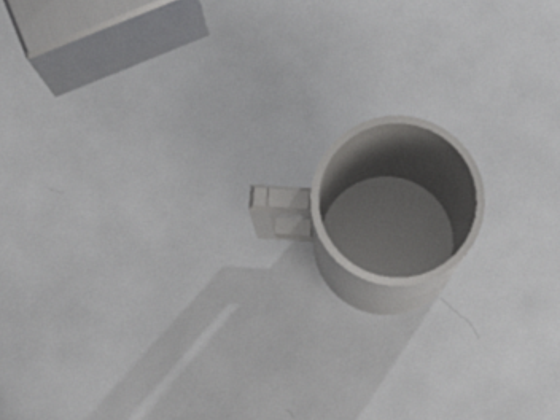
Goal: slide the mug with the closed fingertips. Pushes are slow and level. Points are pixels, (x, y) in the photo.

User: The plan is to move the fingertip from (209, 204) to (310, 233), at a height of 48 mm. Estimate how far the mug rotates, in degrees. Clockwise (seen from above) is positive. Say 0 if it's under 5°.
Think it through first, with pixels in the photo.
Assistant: In the photo, it goes mostly right.
The center of mass is at (377, 225).
The push's line passes below the center of mass.
Pushing right, below the center of mass, turns it counterclockwise.
Answer: -19
